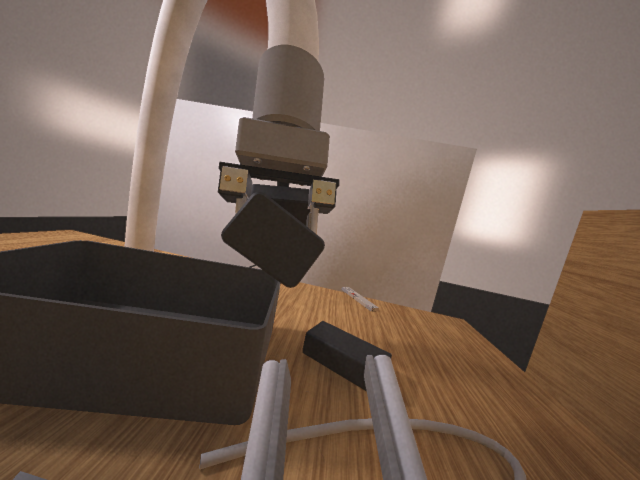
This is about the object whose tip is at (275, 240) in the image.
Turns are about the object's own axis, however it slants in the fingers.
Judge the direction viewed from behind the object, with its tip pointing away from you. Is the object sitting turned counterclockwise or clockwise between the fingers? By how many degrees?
32 degrees counterclockwise

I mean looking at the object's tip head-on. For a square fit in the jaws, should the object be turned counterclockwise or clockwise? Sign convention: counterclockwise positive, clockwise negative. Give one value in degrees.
32
